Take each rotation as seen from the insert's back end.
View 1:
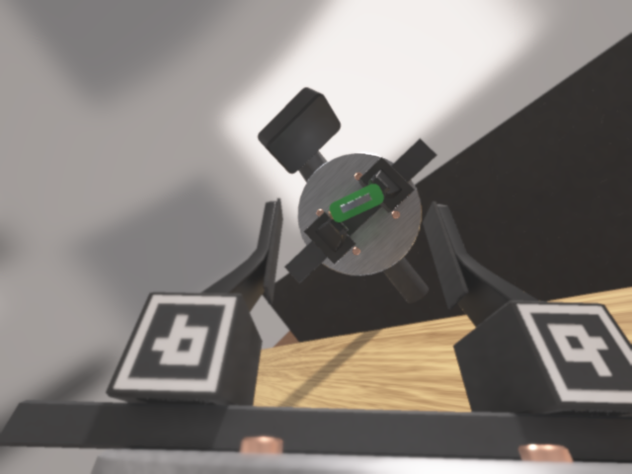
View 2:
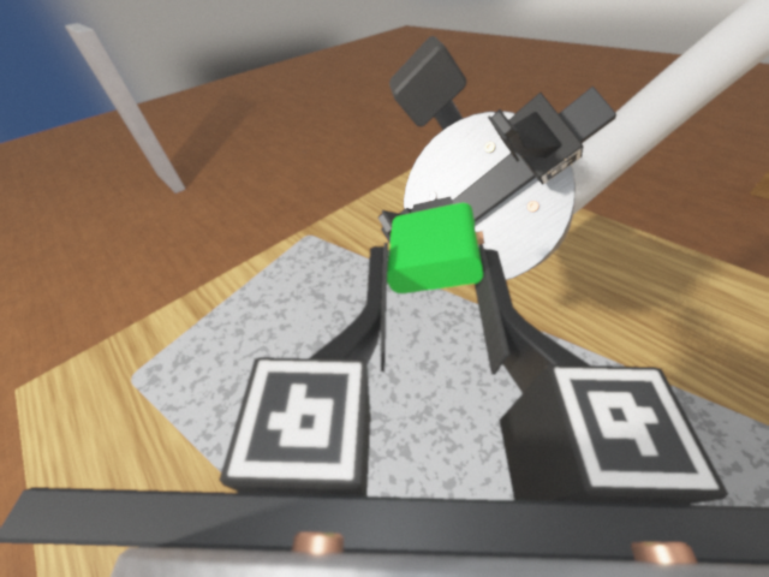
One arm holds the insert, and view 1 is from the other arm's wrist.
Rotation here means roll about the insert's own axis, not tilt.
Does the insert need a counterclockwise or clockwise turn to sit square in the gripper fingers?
clockwise
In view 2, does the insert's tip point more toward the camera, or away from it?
away
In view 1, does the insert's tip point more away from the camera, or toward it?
toward
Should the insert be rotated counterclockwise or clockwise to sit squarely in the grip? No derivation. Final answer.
clockwise
